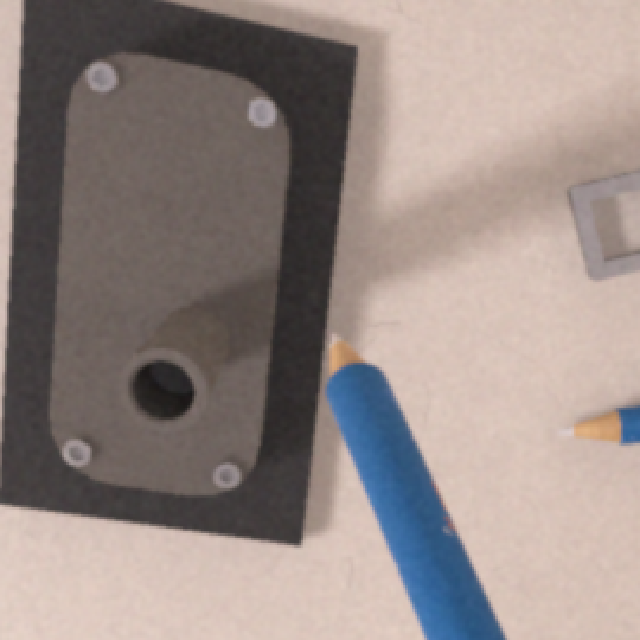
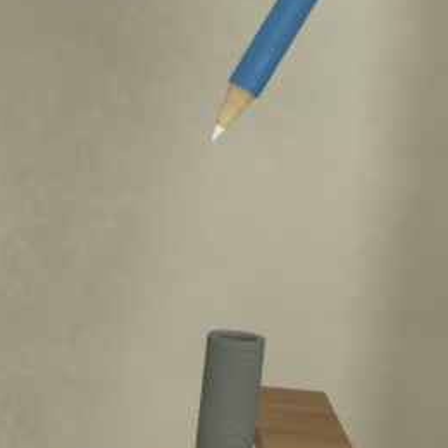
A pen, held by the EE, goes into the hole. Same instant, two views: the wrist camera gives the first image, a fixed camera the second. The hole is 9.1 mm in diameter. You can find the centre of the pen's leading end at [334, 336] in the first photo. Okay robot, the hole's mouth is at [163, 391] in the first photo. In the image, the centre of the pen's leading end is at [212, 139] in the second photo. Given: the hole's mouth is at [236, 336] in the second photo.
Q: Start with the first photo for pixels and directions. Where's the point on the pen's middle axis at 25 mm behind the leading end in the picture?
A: [379, 440]
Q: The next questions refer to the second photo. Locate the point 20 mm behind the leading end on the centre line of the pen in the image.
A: [258, 64]
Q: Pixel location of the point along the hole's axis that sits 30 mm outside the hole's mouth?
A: [251, 203]
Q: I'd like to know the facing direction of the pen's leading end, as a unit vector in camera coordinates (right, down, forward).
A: [-0.51, 0.86, 0.08]
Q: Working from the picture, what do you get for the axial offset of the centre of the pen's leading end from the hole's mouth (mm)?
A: 40.1 mm
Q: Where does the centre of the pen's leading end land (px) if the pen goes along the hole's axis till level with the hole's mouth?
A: [194, 309]
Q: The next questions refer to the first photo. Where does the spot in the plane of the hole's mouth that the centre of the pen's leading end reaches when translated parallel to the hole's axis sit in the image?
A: [332, 306]
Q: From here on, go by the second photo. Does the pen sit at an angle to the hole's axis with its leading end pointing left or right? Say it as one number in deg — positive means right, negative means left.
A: -25
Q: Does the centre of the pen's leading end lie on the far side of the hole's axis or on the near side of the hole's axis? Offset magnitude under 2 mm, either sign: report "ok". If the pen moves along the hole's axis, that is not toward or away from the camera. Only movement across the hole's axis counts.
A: Far side
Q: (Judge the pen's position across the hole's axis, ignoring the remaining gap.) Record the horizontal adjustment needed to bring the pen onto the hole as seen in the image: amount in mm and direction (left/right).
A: 10.1 mm right
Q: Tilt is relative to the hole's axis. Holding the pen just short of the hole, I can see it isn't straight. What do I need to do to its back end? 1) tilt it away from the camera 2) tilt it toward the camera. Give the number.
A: 2
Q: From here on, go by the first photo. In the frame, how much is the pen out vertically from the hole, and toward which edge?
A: 12.0 mm, toward the top edge
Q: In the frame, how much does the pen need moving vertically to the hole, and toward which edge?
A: 12.0 mm, toward the bottom edge
